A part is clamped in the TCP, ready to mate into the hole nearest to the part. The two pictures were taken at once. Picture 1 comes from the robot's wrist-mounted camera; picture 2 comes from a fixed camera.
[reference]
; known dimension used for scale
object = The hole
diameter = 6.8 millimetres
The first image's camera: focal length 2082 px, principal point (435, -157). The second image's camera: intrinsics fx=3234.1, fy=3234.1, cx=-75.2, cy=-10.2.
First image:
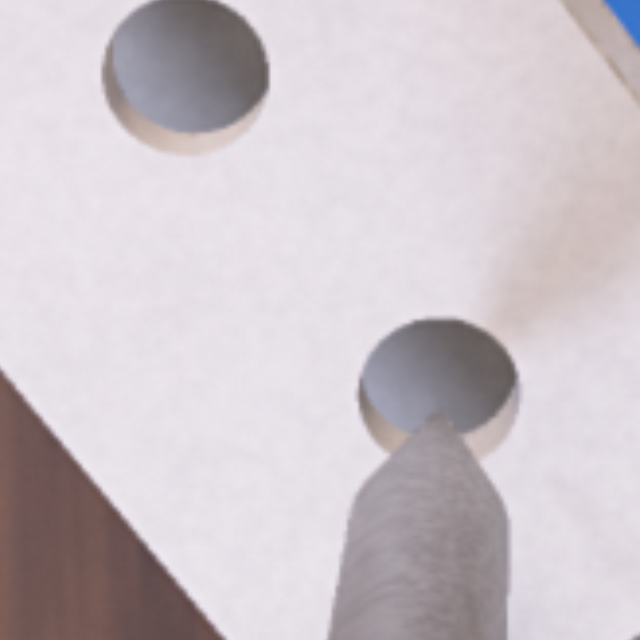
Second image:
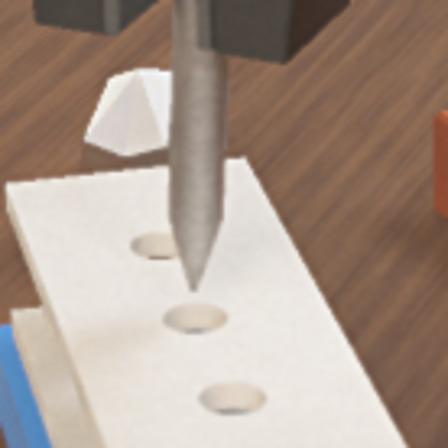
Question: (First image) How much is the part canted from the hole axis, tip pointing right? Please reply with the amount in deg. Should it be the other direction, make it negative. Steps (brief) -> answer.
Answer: Tip at (439, 422)
10 mm back along its center line: (426, 547)
If it were straight, that would be at (441, 547)
The difference has a component of 15.0 px left
At about 28.5 px/mm, that's 15.0 / 28.5 = 0.5 mm
Its tail end leans asin(0.5 / 10) = 3° that way, so its tip points right
So: +3
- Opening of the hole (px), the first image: (439, 394)
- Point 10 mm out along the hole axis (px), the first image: (441, 510)
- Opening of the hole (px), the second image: (195, 318)
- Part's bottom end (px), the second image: (193, 290)
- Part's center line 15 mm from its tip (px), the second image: (197, 159)
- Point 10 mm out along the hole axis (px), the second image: (193, 231)
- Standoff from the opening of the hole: 3.4 mm
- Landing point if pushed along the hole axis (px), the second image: (194, 320)
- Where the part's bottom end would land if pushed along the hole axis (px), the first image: (438, 385)

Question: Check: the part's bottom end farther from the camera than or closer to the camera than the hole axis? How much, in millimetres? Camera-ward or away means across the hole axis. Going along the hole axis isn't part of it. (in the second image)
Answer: 0.4 mm closer

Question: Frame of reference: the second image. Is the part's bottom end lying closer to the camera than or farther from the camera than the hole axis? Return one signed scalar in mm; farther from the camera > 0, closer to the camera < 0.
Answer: -0.4
